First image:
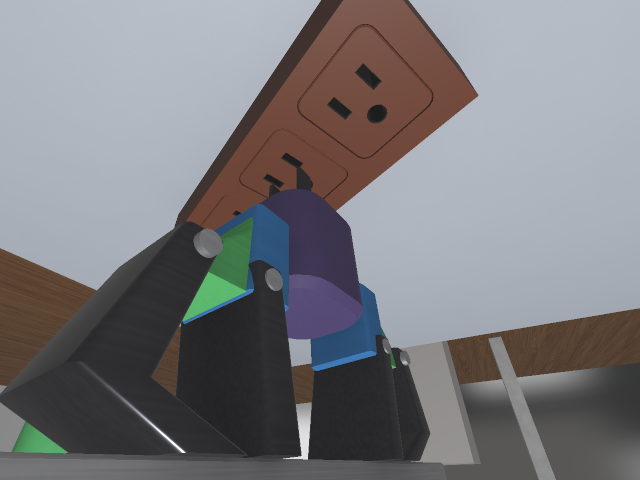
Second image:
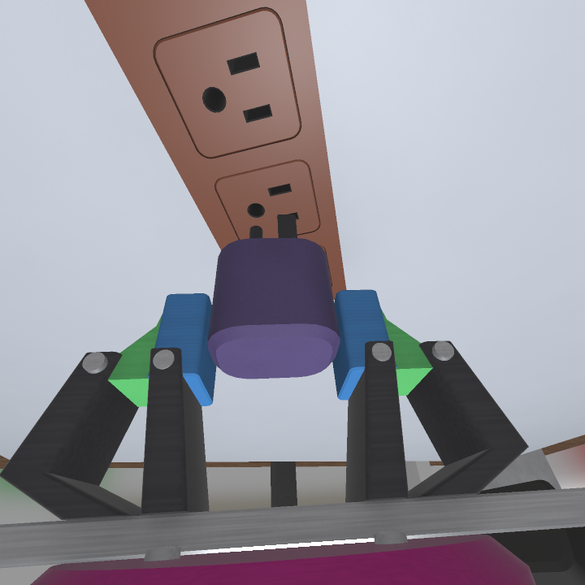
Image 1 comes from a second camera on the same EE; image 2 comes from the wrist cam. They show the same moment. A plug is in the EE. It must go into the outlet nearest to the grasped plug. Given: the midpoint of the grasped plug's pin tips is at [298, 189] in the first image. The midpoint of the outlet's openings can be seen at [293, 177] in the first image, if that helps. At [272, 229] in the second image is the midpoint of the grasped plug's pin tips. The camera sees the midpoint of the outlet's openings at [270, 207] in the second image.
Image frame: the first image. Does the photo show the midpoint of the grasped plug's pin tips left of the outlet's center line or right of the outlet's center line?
right

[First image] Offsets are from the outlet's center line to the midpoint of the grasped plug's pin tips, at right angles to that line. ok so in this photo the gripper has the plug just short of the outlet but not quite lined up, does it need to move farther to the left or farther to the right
farther to the left
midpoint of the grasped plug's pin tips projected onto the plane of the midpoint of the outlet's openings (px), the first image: [298, 173]

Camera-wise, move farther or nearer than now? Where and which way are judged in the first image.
Farther

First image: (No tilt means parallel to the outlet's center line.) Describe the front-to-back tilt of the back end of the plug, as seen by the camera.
Leaning toward the camera
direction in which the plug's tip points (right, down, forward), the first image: [-0.05, -0.79, 0.60]
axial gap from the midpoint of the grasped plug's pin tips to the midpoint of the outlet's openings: 9.2 mm
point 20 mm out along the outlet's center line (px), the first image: [292, 214]
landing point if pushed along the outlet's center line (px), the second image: [272, 214]

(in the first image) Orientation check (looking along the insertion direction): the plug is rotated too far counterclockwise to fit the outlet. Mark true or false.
False

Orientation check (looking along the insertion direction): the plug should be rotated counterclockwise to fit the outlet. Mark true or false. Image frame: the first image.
True
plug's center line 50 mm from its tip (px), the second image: [274, 352]
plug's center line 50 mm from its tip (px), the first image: [301, 310]
